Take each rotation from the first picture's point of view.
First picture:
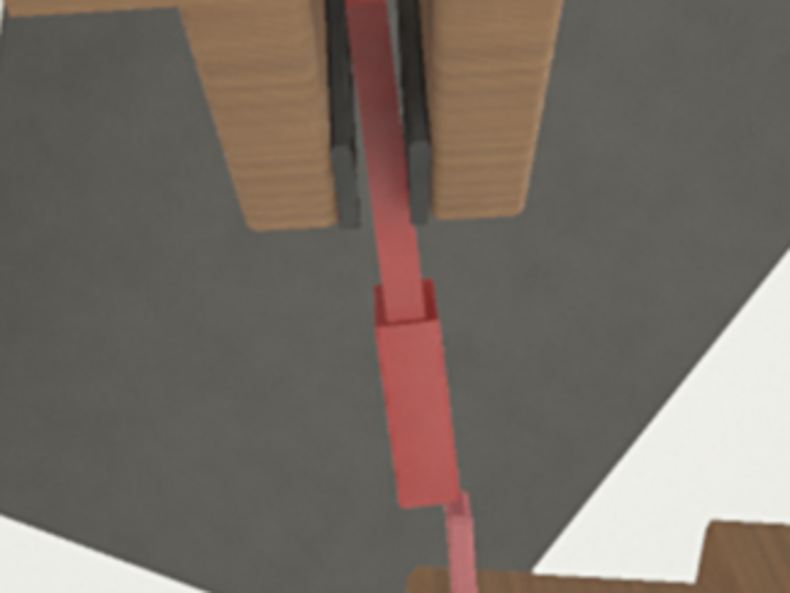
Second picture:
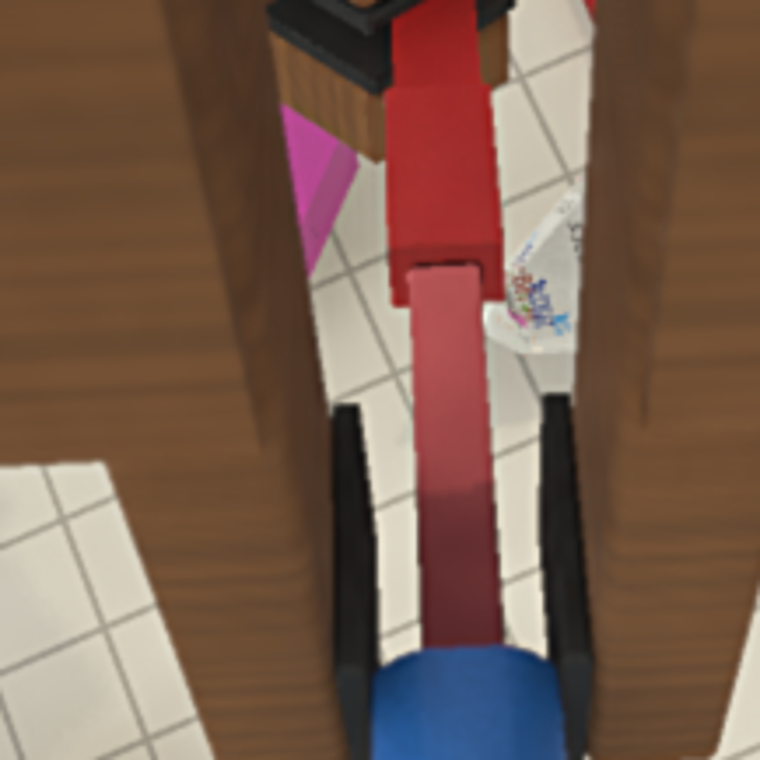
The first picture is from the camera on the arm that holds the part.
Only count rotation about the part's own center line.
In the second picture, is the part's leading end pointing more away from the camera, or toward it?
Toward
